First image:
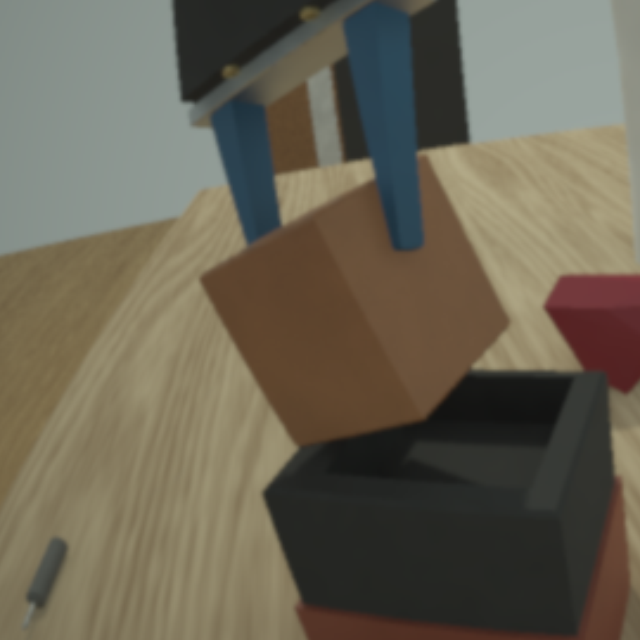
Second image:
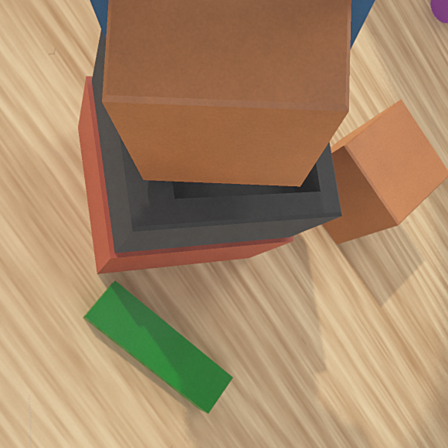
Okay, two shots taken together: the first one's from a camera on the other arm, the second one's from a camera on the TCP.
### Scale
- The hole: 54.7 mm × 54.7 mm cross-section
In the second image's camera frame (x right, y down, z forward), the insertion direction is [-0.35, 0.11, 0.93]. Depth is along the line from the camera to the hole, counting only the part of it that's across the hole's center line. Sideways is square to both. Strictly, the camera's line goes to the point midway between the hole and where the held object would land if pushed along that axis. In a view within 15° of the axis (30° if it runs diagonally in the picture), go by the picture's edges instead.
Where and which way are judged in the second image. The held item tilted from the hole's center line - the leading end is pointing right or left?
right

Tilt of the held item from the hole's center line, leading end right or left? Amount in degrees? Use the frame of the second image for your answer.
15 degrees right

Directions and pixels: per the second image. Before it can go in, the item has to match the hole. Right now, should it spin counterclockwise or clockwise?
counterclockwise

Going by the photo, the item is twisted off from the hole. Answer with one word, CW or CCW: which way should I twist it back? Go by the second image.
CCW

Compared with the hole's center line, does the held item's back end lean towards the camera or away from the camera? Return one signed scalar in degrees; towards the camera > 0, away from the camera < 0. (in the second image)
15

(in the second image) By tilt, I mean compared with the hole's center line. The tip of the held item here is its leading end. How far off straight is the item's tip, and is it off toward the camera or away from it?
15°, away from the camera

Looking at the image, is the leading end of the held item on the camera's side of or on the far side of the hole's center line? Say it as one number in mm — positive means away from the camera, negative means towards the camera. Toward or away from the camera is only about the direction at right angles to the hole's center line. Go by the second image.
-11

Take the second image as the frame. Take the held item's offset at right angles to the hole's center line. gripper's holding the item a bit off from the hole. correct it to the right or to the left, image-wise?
to the right

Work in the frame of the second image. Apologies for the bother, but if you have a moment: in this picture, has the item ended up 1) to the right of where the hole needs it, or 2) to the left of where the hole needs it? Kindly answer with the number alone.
2
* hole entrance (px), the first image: [456, 422]
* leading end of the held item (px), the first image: [404, 387]
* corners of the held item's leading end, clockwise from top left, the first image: [301, 447], [390, 362], [508, 327], [424, 419]
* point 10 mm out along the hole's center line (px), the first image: [450, 390]
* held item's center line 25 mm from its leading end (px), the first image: [358, 304]
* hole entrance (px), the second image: [240, 116]
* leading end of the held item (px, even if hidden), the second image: [224, 108]
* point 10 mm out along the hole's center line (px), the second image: [252, 102]
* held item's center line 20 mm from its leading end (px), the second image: [226, 73]
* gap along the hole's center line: 12 mm
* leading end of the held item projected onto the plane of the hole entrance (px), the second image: [210, 126]
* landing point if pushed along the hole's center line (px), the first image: [413, 427]
